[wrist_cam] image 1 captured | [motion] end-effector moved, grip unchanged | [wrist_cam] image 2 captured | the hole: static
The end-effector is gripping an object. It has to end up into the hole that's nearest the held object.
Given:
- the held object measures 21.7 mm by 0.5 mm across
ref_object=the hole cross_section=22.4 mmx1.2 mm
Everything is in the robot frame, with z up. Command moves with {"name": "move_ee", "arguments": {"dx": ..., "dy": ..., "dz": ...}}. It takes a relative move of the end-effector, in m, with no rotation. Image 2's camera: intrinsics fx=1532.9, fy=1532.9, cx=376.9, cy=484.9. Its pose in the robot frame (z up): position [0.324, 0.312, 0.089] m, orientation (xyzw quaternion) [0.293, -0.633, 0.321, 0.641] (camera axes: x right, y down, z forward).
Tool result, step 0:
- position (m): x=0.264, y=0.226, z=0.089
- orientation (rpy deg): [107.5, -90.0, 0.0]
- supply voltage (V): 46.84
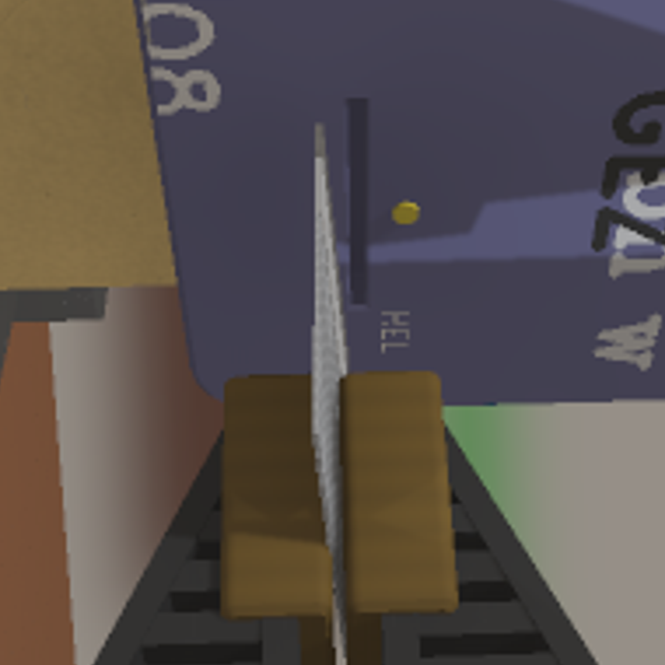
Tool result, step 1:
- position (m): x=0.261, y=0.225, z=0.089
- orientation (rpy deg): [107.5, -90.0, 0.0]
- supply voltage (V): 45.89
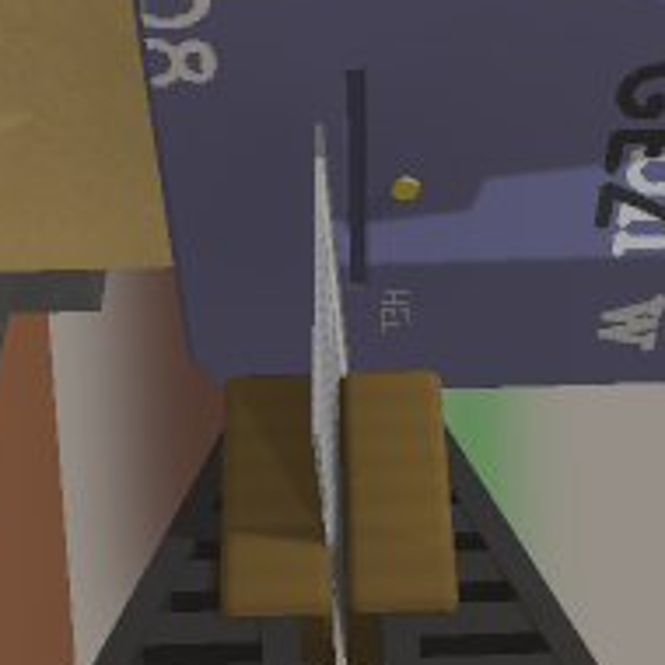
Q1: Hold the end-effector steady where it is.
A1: {"name": "move_ee", "arguments": {"dx": 0.000, "dy": 0.000, "dz": 0.000}}
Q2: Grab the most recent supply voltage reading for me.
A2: 45.89 V
